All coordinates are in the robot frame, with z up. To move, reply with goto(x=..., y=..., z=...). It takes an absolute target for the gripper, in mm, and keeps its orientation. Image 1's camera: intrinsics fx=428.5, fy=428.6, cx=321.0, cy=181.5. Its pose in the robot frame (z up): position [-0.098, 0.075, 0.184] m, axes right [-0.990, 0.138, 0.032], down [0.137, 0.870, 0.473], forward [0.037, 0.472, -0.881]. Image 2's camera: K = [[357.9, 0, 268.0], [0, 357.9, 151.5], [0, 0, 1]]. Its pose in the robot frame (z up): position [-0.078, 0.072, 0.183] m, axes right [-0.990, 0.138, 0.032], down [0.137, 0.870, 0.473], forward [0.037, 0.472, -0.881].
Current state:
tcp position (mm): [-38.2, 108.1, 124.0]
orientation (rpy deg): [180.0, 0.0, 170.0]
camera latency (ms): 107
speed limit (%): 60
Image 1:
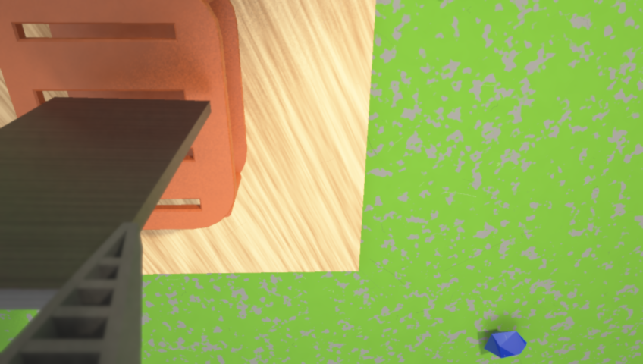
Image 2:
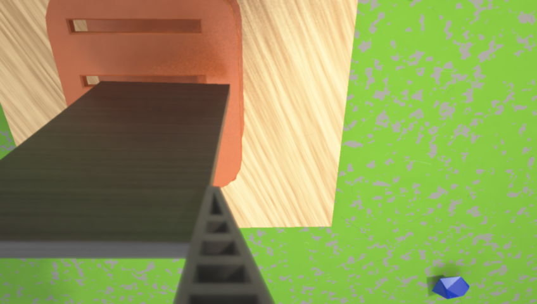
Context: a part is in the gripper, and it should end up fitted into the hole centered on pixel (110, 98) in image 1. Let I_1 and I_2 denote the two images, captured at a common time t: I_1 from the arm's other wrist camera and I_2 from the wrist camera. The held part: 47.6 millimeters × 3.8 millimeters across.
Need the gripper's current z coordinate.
124.0
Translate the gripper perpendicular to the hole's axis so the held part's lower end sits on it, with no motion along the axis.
goto(x=-27.2, y=107.2, z=124.0)
